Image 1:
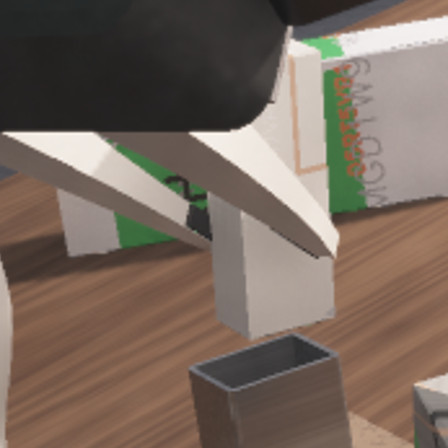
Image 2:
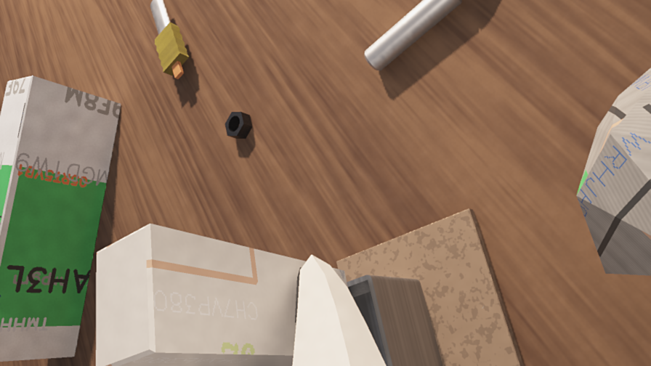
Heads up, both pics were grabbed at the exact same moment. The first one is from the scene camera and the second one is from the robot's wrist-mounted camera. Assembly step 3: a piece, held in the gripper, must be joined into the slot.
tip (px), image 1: [275, 320]
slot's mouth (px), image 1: [263, 361]
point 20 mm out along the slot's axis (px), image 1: [248, 270]
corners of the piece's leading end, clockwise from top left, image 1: [220, 322], [299, 301], [331, 319], [251, 340]
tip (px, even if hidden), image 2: [329, 320]
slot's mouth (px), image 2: [350, 336]
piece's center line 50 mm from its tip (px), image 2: [159, 301]
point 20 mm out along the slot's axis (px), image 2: [297, 340]
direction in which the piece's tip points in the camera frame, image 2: [0.58, 0.26, 0.77]
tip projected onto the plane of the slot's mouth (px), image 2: [349, 319]
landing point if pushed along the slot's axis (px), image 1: [281, 356]

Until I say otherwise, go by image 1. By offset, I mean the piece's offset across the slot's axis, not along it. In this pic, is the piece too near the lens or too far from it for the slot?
Too far

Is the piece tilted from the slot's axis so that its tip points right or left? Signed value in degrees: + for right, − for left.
-5

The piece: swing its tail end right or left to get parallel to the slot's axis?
left

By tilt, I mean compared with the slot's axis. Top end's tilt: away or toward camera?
toward

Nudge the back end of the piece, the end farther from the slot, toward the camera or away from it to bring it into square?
Away from it

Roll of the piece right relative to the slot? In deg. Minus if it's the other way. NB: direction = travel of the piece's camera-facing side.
1

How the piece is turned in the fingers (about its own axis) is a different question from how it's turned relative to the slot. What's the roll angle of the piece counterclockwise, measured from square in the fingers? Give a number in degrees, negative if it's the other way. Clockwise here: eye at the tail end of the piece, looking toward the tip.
-28

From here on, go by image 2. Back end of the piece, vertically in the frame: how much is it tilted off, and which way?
4°, up

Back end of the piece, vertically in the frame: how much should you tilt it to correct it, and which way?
4°, down
